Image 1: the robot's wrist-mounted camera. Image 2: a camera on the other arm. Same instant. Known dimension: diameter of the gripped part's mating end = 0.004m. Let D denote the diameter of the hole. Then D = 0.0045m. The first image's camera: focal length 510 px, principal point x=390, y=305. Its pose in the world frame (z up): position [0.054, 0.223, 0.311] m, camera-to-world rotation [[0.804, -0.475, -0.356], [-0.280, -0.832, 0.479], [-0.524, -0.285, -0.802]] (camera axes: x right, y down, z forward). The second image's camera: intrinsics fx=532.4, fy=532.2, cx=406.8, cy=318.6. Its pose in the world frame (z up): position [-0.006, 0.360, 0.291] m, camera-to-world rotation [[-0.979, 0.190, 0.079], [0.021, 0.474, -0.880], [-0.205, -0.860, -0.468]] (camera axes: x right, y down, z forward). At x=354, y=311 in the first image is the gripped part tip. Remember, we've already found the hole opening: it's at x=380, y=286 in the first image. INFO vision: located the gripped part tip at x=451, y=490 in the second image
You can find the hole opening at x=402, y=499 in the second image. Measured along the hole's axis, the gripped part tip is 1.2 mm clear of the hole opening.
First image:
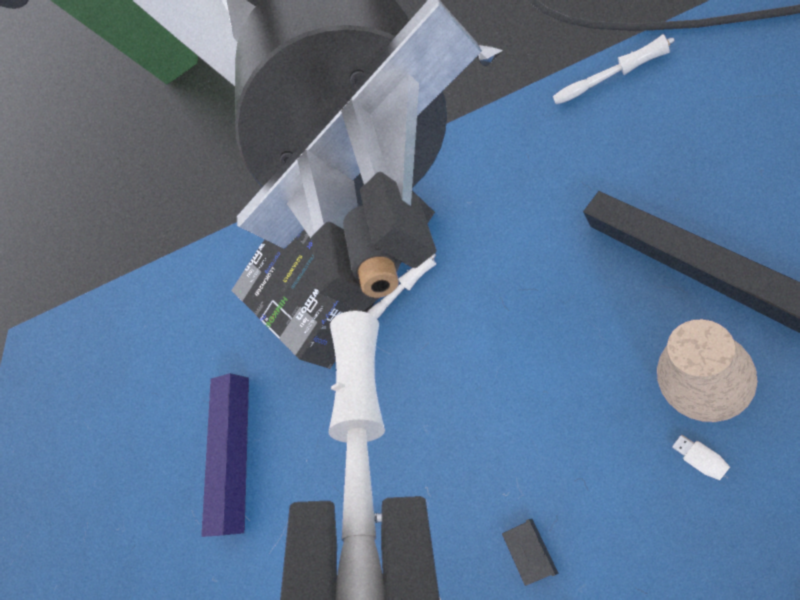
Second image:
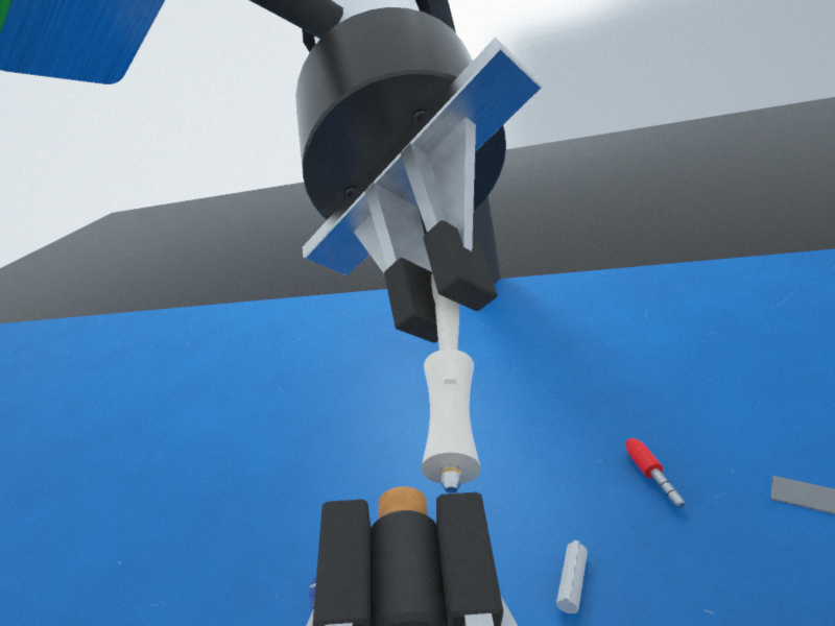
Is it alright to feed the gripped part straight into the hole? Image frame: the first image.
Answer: Not yet. Tilt the gripped part's tail end 7 deg right, pivoting on its leading end. Move the gripped part 7.5 mm right and 5.9 mm towards the camera. Then guide it straight in.
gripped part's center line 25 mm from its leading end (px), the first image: x=356, y=401
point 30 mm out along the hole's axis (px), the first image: x=405, y=394
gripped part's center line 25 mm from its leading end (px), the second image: x=449, y=389
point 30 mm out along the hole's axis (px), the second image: x=396, y=387
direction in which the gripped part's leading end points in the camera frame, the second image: [-0.04, 0.68, -0.73]
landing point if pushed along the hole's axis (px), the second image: x=452, y=495
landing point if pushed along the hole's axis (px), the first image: x=353, y=307
